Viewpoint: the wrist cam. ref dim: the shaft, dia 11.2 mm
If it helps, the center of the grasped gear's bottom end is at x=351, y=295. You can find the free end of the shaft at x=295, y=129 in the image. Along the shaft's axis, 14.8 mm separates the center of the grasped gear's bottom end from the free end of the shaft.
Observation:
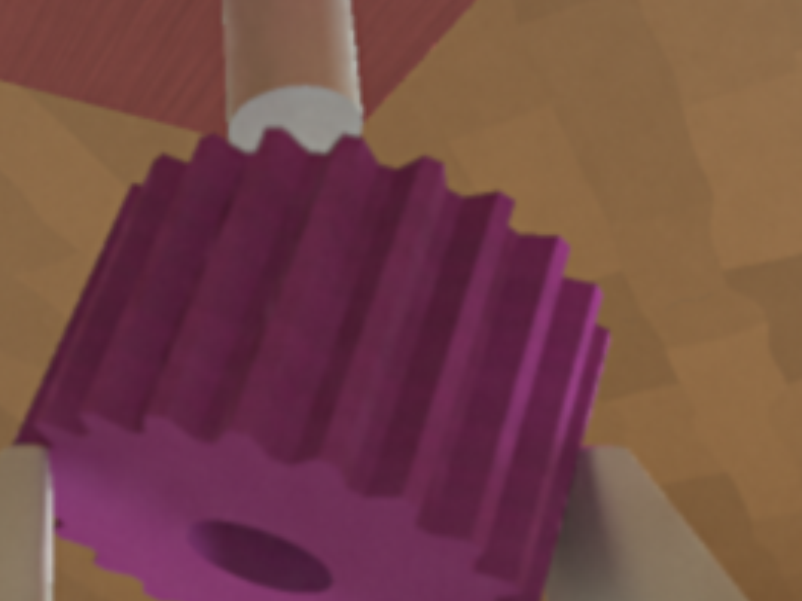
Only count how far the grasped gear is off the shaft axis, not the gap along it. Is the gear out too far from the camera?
Yes
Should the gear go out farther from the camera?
No
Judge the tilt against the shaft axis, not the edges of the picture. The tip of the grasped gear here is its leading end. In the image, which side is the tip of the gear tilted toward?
Right
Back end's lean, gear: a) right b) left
b
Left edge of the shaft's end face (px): x=229, y=137
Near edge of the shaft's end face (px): x=290, y=86
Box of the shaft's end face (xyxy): [228, 86, 361, 169]
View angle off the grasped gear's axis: 58°
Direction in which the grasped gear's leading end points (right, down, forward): [0.36, -0.85, 0.39]
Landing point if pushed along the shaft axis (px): x=338, y=146
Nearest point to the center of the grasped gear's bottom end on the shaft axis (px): x=306, y=280
